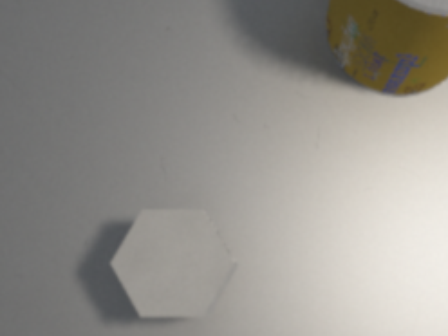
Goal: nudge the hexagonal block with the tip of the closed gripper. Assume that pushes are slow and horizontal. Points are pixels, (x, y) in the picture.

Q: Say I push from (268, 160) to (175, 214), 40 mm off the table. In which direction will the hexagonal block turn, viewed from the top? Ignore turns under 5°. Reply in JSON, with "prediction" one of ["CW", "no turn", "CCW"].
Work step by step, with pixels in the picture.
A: In the picture, it goes mostly left.
The center of mass is at (178, 264). Projected to the push's height, it's at (173, 263).
The push's line passes above the center of mass.
Pushing left, above the center of mass, turns it counterclockwise.
Answer: {"prediction": "CCW"}
